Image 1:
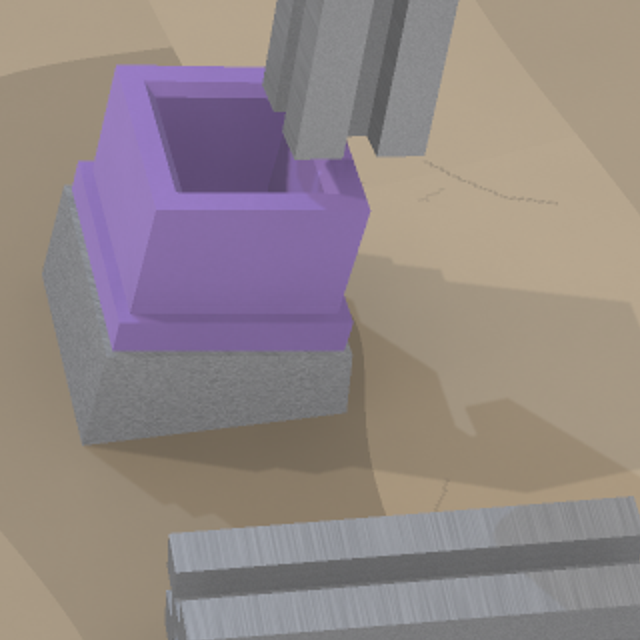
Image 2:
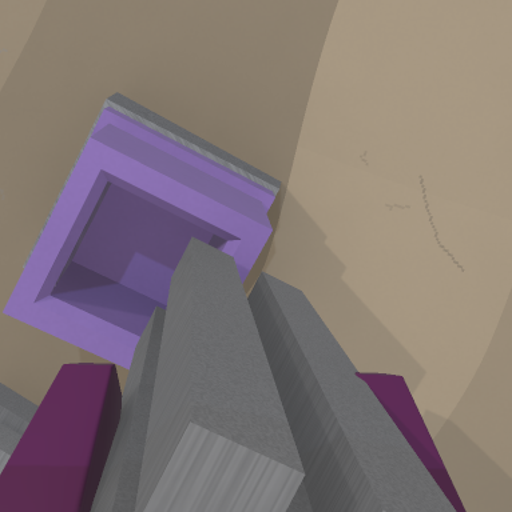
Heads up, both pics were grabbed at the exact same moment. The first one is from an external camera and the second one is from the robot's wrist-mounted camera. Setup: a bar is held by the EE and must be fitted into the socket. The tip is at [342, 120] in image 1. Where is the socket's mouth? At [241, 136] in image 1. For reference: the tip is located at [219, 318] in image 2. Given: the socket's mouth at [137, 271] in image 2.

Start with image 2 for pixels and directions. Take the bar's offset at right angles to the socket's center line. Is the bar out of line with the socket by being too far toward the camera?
No

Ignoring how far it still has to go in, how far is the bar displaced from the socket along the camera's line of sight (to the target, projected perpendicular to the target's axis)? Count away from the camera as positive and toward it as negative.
+5.5 mm

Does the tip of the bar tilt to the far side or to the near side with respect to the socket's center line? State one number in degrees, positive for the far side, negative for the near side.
7.1

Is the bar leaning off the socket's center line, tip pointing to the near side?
no

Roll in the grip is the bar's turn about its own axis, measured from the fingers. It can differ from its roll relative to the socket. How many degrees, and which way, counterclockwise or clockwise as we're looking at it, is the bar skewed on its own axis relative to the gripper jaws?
25.1 degrees clockwise

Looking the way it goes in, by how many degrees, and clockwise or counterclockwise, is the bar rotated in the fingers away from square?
It's rotated 25.1° clockwise away from square.
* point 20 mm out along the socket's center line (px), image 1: [270, 30]
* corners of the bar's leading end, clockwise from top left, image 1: [262, 85], [388, 81], [424, 155], [294, 159]
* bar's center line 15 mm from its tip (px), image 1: [359, 33]
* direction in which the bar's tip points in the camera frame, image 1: [-0.07, 0.74, 0.67]
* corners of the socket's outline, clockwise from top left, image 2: [106, 183], [228, 243], [167, 354], [47, 298]
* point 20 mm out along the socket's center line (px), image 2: [122, 320]
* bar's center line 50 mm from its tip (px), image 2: [242, 483]
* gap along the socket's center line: 3.4 mm
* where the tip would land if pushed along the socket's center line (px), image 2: [218, 310]
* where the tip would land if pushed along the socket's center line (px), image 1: [337, 137]

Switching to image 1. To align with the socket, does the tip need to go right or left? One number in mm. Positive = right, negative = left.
-13.9

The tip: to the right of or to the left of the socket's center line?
right
